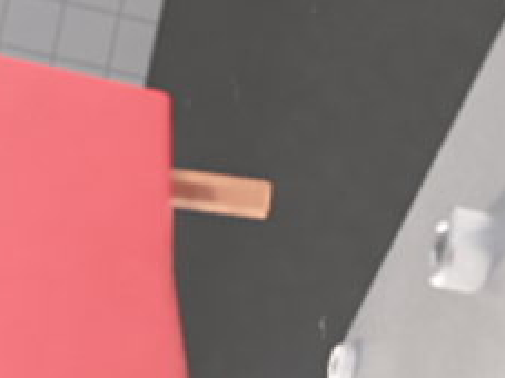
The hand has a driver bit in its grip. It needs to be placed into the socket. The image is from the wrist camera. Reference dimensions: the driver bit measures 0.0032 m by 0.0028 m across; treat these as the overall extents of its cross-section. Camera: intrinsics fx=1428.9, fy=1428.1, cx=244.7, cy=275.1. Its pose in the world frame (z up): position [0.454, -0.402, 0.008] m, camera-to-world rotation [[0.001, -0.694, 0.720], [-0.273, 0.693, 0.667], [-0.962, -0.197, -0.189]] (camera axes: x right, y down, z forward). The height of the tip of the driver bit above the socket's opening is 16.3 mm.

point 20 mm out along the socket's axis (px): (228, 199)
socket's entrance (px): (439, 245)
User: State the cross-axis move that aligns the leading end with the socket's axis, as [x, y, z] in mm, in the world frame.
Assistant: [-1.0, 0.1, 0.0]
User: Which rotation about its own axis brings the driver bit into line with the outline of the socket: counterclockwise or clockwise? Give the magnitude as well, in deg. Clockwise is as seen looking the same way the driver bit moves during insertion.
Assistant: Unclear from this view: probably between 29 degrees clockwise and 0 degrees. I'd look again from closer, or from another side.
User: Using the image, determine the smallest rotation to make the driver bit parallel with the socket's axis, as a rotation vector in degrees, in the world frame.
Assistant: [10, -5, 0]
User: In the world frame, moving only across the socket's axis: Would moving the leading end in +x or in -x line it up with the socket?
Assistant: -x
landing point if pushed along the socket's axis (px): (438, 237)
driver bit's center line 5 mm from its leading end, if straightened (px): (214, 188)
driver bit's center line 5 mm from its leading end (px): (213, 193)
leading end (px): (268, 200)
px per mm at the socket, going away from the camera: 3.4
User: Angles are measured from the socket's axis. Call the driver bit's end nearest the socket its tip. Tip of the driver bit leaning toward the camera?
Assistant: Yes
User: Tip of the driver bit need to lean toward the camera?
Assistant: No
